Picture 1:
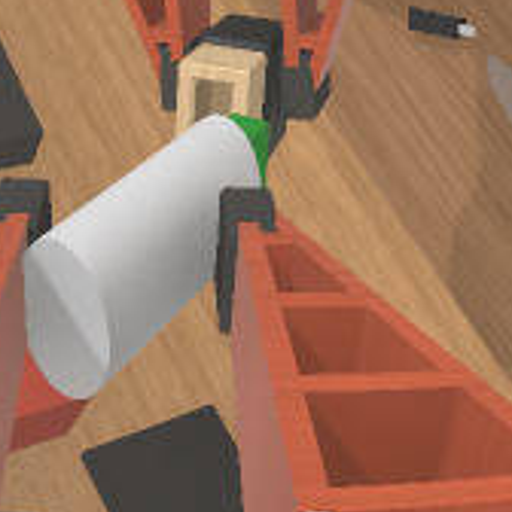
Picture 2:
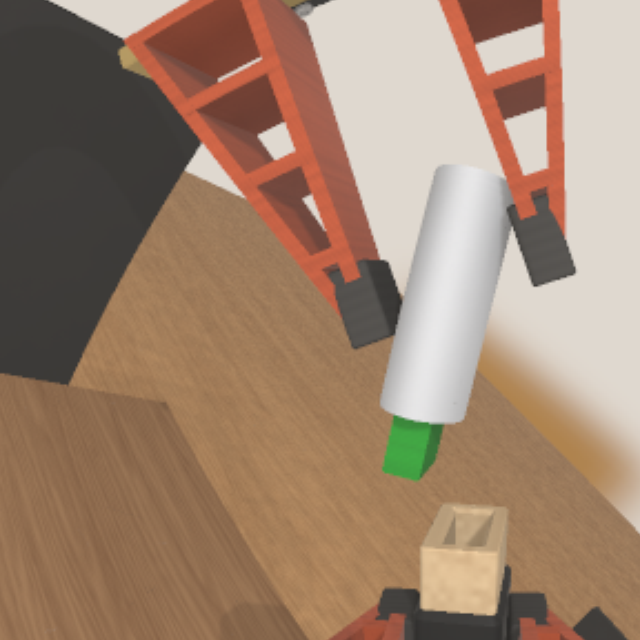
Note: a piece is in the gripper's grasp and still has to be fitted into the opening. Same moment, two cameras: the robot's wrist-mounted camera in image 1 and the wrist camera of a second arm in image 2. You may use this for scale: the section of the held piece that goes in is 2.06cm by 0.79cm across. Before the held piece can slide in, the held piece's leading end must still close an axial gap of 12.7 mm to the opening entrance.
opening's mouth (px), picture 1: [210, 128]
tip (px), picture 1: [251, 160]
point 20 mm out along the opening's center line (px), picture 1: [179, 163]
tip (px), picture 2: [409, 467]
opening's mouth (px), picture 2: [467, 525]
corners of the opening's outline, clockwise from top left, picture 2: [455, 508], [490, 511], [481, 545], [441, 542]
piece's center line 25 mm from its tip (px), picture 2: [435, 355]
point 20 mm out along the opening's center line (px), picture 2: [470, 437]
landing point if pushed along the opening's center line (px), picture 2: [409, 521]
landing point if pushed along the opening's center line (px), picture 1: [266, 137]
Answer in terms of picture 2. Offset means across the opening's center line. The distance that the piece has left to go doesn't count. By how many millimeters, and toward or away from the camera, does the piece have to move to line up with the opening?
2.0 mm toward the camera.
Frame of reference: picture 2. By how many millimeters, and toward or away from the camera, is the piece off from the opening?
2.0 mm away from the camera.
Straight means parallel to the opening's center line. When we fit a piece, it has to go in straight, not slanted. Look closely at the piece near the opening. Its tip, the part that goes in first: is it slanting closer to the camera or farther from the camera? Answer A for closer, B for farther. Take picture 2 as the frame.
A
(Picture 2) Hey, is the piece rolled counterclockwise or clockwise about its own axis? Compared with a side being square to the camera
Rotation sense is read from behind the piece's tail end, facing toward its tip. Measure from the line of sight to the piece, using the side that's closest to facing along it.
clockwise
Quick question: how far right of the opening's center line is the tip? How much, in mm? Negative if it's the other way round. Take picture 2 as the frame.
-12.9
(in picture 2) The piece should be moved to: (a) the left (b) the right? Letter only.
b
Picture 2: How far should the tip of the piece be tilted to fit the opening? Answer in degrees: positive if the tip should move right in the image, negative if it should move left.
+12°
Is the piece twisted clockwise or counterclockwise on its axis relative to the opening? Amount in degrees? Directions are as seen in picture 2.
0 deg
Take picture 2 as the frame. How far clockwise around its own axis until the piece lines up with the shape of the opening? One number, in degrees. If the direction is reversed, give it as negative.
0
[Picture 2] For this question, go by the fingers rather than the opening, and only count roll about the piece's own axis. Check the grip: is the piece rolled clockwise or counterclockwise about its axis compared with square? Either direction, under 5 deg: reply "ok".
ok
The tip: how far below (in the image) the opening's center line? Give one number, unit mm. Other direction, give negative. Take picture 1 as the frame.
0.5
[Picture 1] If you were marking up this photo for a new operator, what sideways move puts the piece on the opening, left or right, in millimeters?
Left, 13.0 mm
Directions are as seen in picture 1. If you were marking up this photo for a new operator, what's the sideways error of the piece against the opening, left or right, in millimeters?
Right, 13.0 mm
